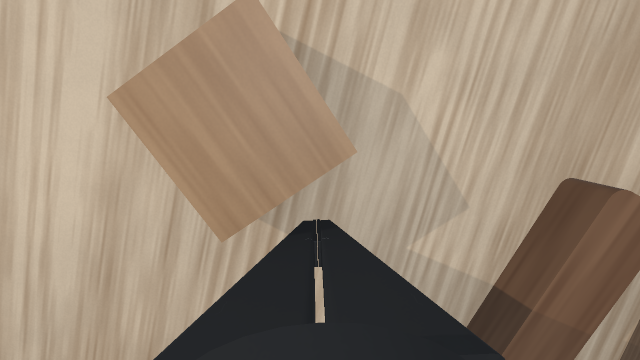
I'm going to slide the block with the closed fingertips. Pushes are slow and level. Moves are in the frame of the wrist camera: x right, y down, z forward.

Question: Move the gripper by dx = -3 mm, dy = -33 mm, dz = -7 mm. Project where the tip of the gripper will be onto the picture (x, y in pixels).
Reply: [309, 142]

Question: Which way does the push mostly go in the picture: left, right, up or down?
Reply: up

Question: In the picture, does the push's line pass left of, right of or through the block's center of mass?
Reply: Right of it

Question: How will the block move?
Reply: It slides, and turns counterclockwise by about 15° (seen from above).
